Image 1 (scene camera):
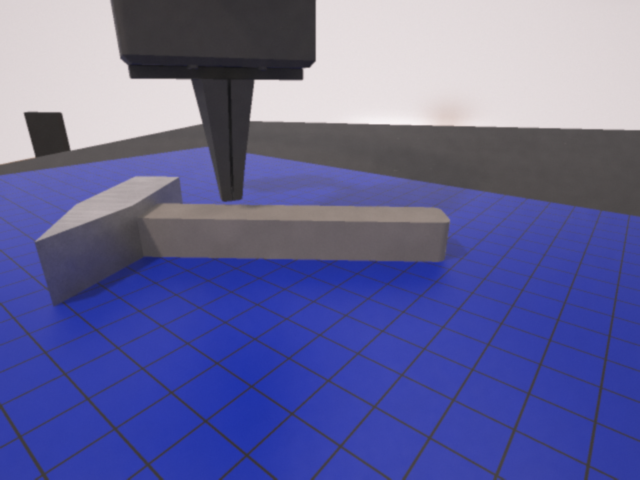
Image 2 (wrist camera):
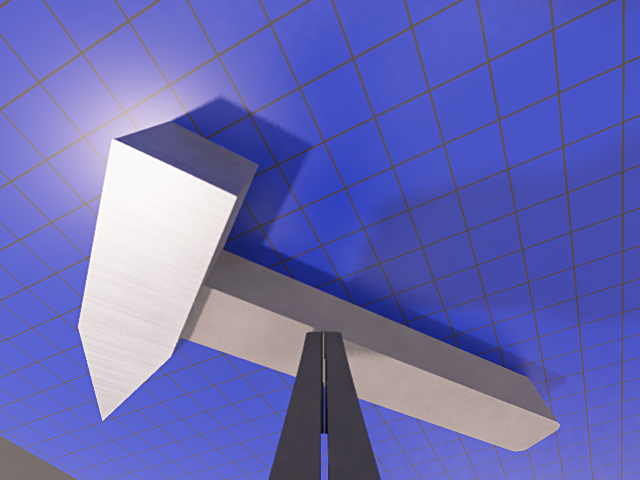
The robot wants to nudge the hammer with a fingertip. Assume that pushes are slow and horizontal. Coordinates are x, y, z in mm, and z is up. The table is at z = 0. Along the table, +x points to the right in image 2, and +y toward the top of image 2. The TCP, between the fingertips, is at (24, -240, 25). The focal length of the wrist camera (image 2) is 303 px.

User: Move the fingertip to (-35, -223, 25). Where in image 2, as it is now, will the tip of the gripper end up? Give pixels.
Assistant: (143, 297)

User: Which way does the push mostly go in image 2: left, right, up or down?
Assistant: left

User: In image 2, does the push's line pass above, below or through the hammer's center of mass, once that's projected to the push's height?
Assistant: Through it

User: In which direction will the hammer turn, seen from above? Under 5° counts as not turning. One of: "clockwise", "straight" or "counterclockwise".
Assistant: straight

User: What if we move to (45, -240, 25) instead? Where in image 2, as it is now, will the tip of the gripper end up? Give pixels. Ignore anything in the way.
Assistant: (383, 335)

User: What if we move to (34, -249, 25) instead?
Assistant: (351, 353)

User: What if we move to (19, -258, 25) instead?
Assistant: (311, 369)

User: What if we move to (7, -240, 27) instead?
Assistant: (274, 340)

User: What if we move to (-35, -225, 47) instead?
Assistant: (97, 357)

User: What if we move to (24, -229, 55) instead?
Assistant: (324, 398)
